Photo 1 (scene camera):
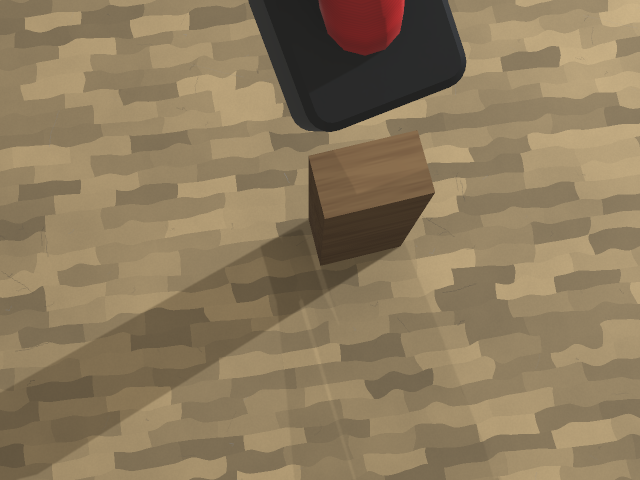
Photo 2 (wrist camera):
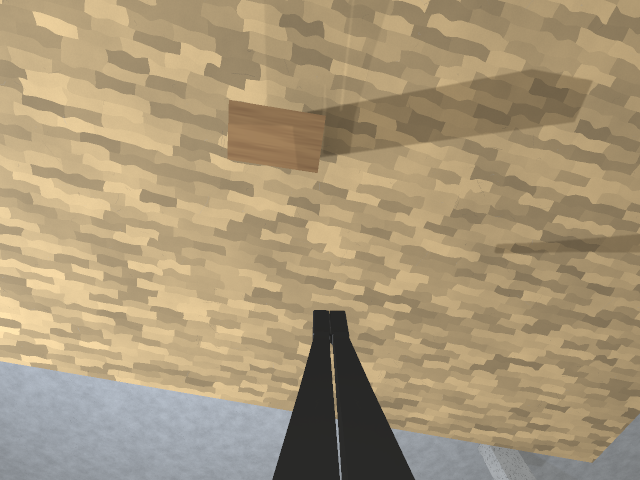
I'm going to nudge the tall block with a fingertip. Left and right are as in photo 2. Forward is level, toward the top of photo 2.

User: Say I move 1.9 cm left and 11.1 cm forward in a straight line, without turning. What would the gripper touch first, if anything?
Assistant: The tall block
